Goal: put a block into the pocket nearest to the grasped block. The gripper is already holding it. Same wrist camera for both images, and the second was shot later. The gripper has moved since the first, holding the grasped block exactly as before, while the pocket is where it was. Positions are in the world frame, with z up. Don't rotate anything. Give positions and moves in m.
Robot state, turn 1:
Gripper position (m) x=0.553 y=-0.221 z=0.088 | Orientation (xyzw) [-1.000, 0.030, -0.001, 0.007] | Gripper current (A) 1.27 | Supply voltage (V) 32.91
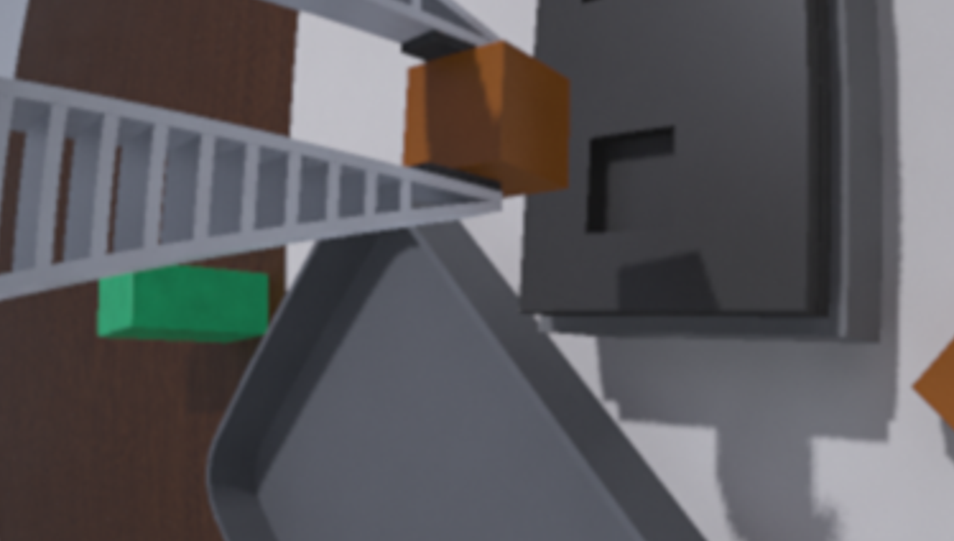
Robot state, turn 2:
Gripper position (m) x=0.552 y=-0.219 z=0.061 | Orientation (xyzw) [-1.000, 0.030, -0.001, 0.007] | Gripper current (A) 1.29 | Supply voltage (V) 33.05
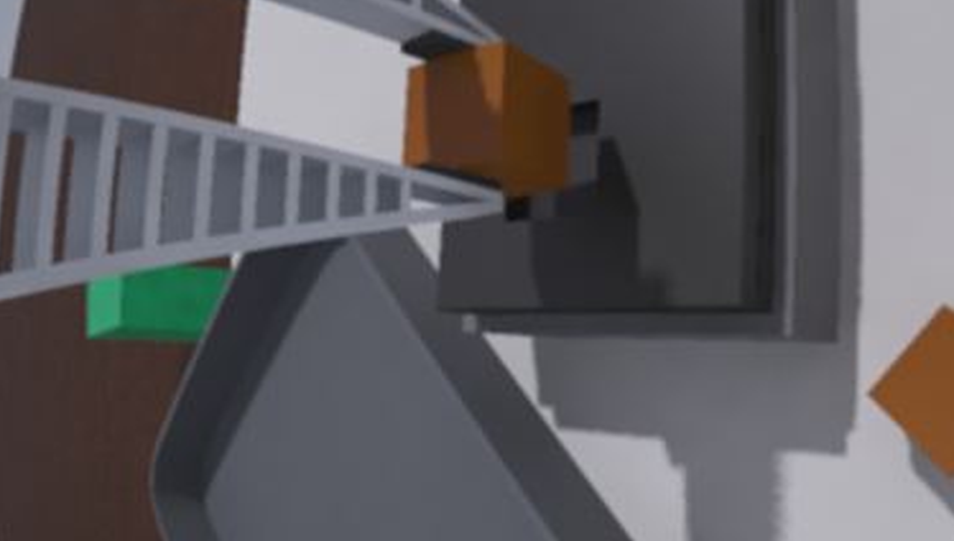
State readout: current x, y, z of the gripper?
x=0.552 y=-0.219 z=0.061
